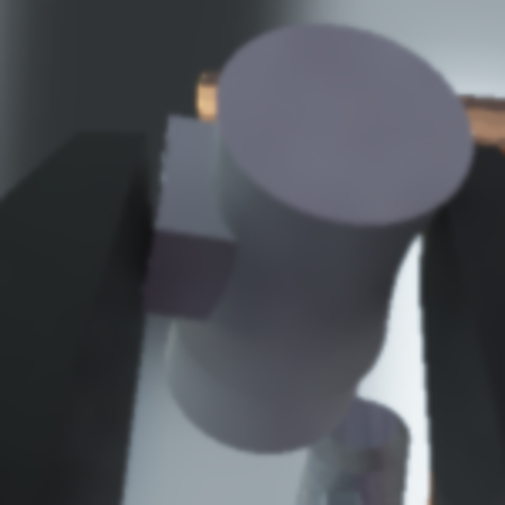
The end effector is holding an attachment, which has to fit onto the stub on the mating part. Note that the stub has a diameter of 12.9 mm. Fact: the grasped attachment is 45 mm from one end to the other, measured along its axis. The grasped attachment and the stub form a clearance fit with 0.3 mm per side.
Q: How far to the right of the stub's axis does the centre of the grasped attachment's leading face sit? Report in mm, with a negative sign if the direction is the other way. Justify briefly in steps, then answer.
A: Leading end at (260, 368), stub at (360, 422)
Gap along the axis ≈ 7.0 mm
Pushed straight on, it lands at (259, 412)
Its miss has a component of 100.7 px left
Scale that way ≈ 8.24 px/mm
Offset = 100.7 / 8.24 = 12.2 mm
Answer: -12.2
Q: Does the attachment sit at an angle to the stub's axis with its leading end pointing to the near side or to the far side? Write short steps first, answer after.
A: If it were straight, the attachment would be seen about 49° from end-on
It's seen about 33° from end-on
Its back end leans 49 - 33 = 16° to the near side, so its leading end points to the far side
Answer: far side
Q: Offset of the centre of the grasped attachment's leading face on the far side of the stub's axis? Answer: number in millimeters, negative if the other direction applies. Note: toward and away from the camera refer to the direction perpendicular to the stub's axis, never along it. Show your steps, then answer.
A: Leading end at (260, 368), stub at (360, 422)
Gap along the axis ≈ 7.0 mm
Pushed straight on, it lands at (259, 412)
Its miss has a component of 5.5 px to the far side
Scale that way ≈ 5.71 px/mm
Offset = 5.5 / 5.71 = 1.0 mm
Answer: 1.0
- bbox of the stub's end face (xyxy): [323, 397, 396, 448]
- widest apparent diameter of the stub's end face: 73 px
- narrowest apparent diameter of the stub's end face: 51 px
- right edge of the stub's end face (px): (396, 424)
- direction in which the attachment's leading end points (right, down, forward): [-0.21, 0.61, 0.77]
